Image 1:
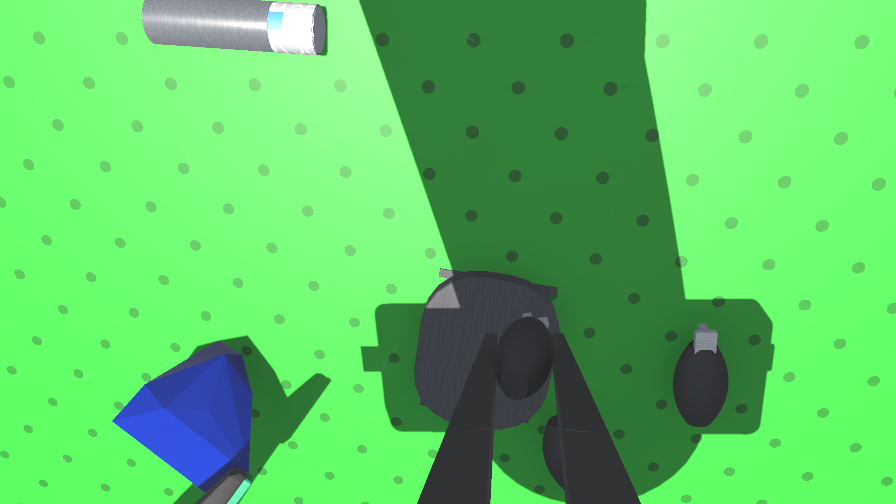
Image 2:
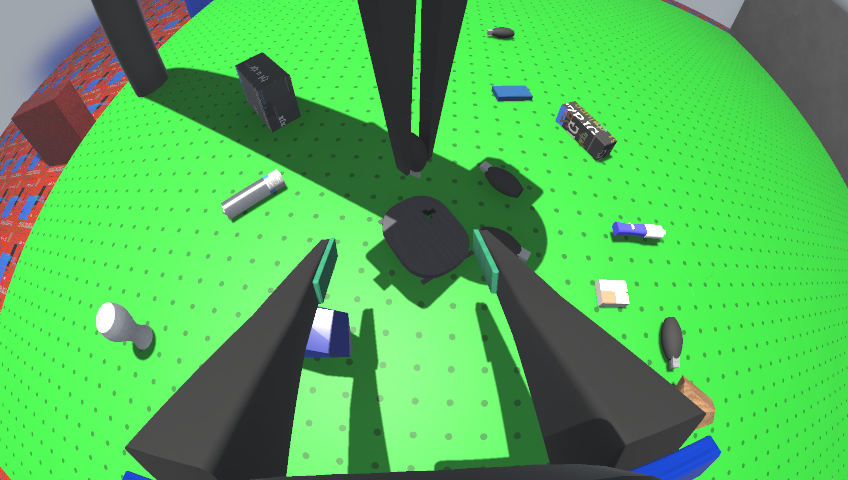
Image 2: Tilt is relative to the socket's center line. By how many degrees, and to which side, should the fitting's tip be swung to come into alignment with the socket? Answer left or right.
8 degrees, left
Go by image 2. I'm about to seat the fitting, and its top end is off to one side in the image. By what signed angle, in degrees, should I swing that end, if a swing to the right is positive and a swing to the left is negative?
8°
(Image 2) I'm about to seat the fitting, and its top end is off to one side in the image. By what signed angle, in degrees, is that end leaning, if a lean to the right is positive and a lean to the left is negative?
-8°
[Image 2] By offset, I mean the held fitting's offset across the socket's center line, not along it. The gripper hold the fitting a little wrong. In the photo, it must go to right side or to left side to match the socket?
Right side
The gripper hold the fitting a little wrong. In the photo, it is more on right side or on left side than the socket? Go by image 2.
Left side
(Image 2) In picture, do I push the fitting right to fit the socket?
Yes
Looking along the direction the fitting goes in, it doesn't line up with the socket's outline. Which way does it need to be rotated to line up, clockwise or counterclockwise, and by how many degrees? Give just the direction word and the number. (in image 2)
clockwise 24
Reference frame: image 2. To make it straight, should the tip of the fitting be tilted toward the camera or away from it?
The tip should be tilted 7° toward the camera.
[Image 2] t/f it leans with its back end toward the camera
true
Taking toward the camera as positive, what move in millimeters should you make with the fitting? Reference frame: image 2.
14.6 mm
